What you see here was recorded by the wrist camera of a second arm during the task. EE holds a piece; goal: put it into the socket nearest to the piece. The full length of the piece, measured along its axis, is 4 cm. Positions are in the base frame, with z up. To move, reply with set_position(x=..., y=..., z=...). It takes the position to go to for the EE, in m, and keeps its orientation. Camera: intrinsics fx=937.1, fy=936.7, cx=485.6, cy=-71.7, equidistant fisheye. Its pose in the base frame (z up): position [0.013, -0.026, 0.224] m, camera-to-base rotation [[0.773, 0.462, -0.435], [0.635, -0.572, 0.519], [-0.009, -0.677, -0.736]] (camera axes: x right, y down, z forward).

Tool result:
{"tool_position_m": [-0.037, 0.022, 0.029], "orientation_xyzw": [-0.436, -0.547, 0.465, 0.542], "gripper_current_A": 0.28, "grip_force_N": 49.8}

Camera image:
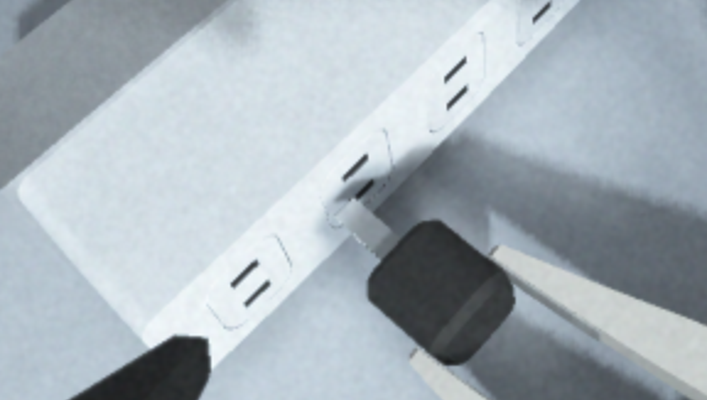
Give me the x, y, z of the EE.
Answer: [-0.037, 0.022, 0.029]

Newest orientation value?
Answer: [-0.436, -0.547, 0.465, 0.542]
